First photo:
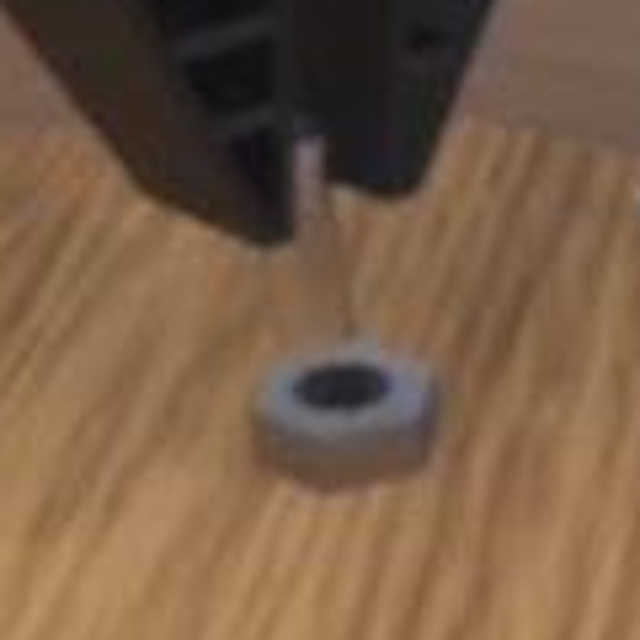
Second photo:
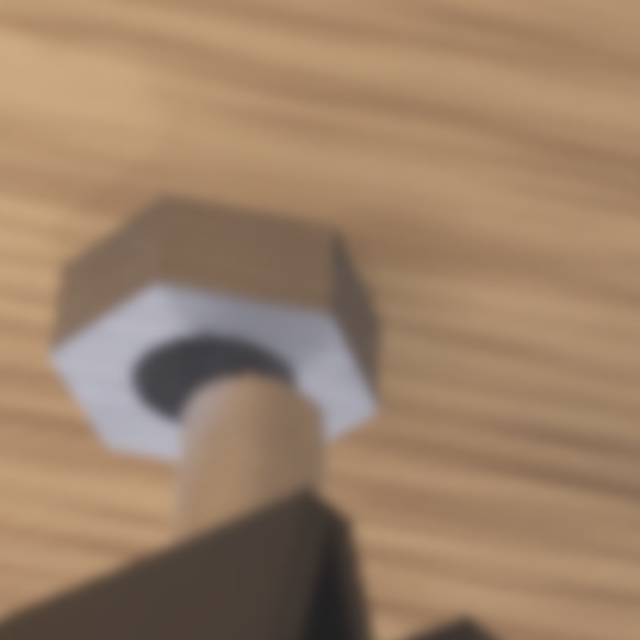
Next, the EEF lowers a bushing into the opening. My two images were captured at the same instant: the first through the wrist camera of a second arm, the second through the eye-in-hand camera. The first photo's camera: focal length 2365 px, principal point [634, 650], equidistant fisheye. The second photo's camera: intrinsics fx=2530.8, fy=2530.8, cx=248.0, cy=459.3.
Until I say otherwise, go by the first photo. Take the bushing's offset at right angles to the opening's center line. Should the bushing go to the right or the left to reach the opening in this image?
The right

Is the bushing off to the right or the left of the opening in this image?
The left

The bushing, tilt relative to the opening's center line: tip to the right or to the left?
Right

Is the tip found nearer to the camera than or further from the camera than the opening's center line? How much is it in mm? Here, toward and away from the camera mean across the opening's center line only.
2.3 mm further

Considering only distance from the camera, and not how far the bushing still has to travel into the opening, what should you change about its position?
Move it closer to the camera
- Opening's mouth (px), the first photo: [342, 386]
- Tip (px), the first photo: [315, 335]
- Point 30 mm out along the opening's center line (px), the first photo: [324, 51]
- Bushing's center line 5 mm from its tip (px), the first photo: [306, 283]
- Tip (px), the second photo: [255, 425]
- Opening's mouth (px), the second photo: [214, 384]
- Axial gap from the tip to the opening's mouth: 3.8 mm
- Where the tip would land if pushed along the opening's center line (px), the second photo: [259, 362]
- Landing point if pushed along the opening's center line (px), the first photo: [318, 375]

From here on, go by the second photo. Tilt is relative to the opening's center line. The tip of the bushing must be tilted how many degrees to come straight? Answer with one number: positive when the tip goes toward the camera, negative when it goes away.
+6°

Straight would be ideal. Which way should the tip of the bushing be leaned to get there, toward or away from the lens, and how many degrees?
Toward the lens, 6°
